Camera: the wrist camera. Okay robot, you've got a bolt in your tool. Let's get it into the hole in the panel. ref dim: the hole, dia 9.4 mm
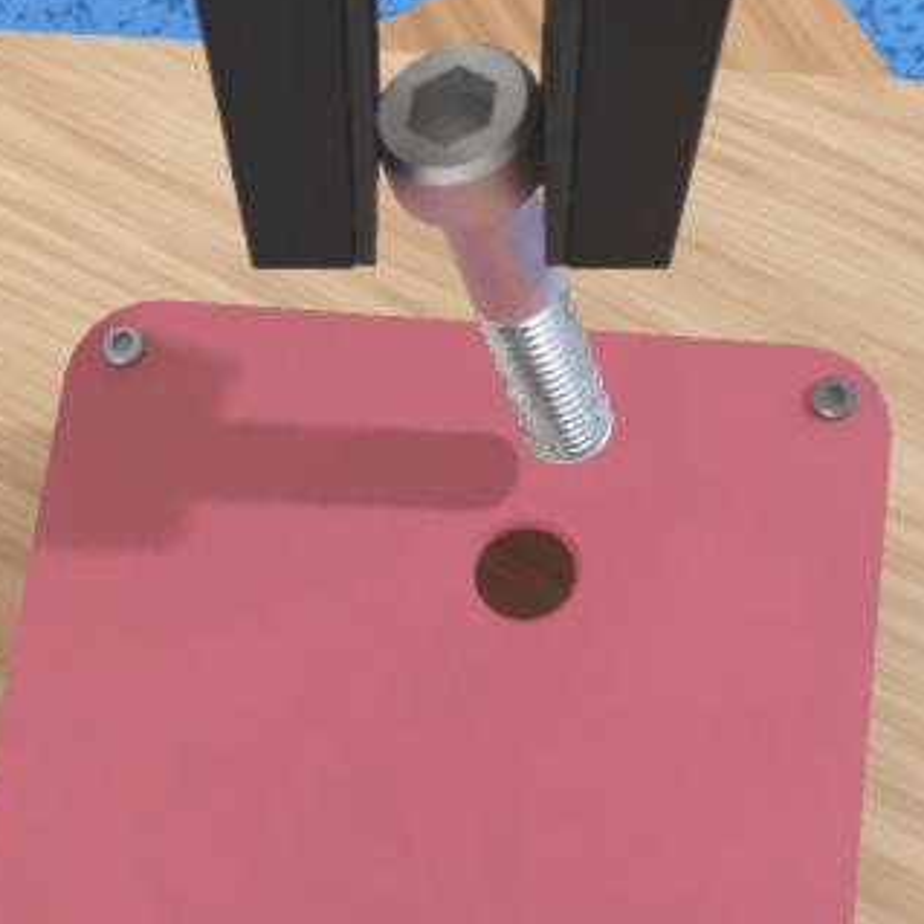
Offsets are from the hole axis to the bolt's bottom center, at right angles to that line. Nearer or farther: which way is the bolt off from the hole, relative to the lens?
Farther
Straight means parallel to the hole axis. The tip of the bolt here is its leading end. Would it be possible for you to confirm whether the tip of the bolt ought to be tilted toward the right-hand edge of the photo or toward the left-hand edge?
It ought to be tilted toward the left-hand edge.
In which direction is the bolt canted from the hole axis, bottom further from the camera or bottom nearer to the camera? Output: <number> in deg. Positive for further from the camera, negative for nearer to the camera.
-8
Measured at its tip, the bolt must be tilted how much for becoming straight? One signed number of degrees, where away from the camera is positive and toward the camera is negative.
+8°
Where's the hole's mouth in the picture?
[524, 569]
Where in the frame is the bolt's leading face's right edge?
[612, 419]
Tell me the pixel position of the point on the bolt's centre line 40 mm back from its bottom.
[460, 130]
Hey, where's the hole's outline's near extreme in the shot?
[529, 617]
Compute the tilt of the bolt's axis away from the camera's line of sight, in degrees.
34 degrees
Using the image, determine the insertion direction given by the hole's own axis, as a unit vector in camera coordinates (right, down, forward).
[0.09, 0.27, 0.96]
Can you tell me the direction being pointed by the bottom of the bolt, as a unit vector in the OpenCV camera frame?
[0.25, 0.37, 0.89]
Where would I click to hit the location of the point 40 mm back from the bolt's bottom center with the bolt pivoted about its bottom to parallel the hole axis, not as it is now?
[549, 179]
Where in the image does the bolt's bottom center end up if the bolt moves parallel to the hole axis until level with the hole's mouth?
[572, 467]
